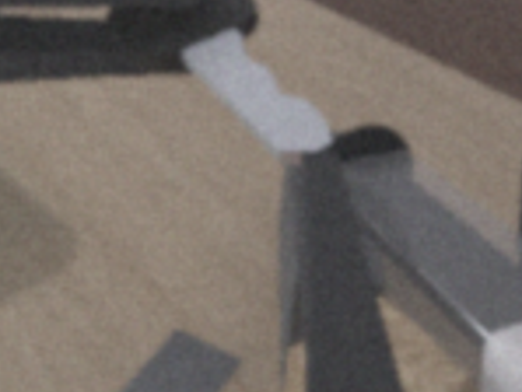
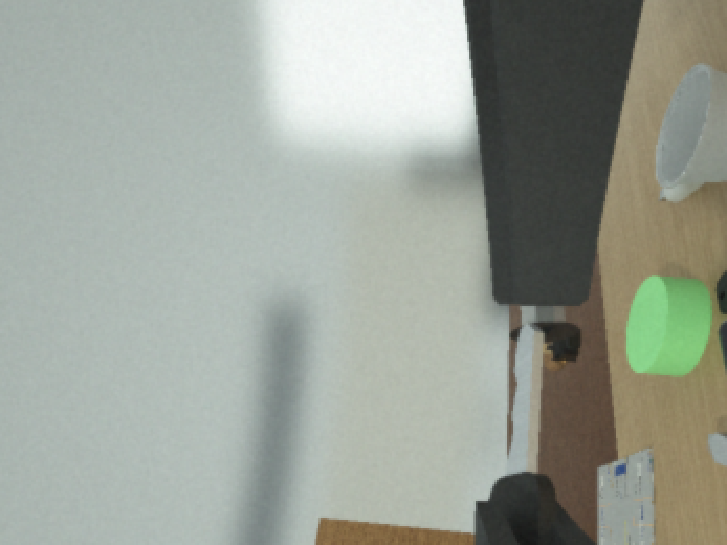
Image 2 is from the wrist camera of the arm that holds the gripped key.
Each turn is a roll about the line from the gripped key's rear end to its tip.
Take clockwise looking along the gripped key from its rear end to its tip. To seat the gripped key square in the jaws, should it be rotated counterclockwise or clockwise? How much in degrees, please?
15 degrees counterclockwise

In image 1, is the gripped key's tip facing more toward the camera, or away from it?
toward

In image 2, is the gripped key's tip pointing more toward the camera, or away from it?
away
